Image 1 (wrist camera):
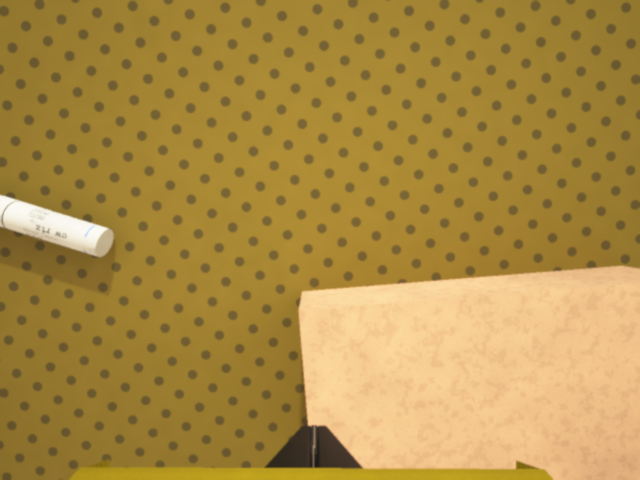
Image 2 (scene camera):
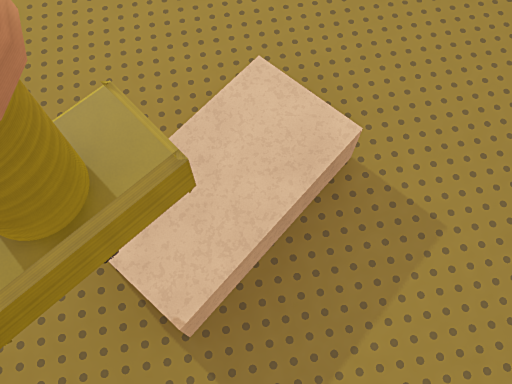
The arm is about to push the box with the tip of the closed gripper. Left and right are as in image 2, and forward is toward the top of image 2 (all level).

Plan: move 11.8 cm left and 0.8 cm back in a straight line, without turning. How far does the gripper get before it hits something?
All the way
